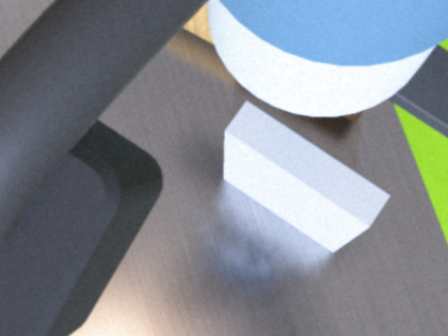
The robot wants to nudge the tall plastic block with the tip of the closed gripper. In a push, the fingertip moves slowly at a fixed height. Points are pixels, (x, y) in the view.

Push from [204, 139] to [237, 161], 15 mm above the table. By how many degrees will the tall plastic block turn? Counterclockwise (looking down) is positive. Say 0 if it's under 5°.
0
